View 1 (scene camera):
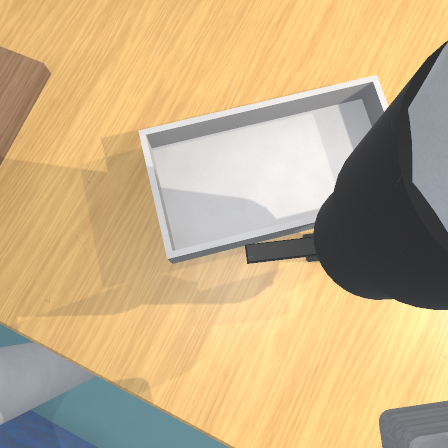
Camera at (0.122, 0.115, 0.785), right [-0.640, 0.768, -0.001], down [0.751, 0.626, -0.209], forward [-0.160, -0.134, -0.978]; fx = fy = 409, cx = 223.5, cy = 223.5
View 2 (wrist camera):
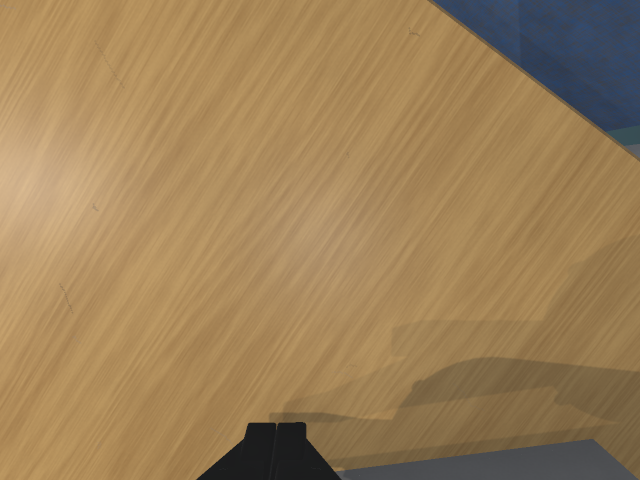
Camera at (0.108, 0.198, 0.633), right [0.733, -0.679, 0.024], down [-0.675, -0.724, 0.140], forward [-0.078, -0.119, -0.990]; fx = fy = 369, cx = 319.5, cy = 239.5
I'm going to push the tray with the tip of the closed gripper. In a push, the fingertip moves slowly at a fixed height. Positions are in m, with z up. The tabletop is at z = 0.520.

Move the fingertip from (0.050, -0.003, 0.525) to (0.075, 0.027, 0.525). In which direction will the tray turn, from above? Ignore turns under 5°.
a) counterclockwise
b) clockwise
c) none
a
